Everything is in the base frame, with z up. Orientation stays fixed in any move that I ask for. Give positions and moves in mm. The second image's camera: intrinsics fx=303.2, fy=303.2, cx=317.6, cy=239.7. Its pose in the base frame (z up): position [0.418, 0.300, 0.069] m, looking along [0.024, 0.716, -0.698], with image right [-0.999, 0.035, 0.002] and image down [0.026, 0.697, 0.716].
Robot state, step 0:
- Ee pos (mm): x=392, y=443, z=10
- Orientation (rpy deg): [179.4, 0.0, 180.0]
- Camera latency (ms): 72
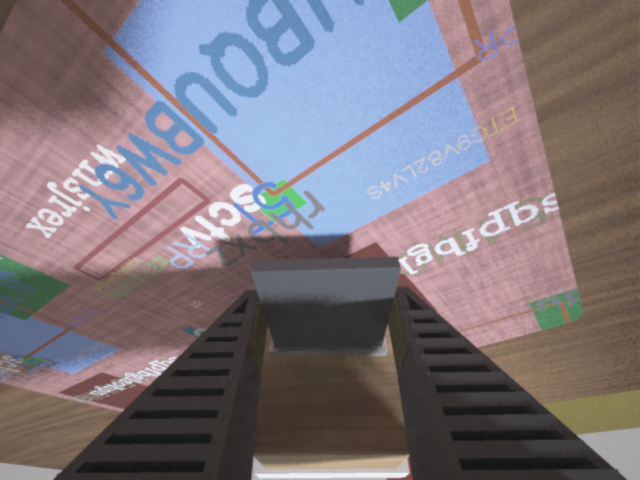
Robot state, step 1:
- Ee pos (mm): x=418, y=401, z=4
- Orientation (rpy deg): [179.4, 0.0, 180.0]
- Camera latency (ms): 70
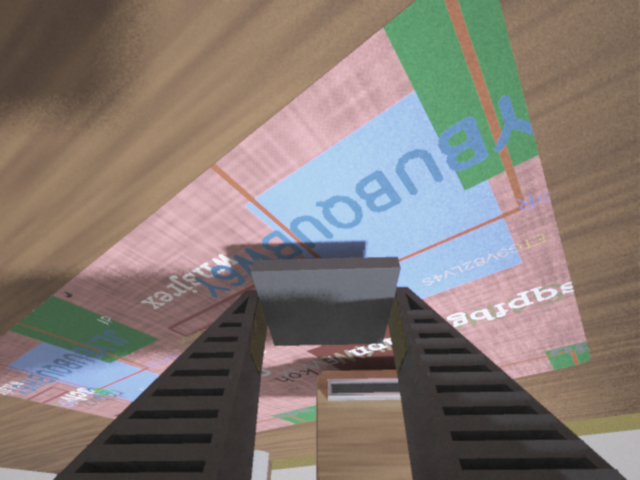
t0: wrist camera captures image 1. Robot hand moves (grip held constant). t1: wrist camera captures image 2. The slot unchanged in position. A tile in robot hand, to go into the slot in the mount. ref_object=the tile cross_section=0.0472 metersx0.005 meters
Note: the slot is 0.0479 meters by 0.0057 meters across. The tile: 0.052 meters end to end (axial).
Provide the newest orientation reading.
[179.4, 0.0, 180.0]
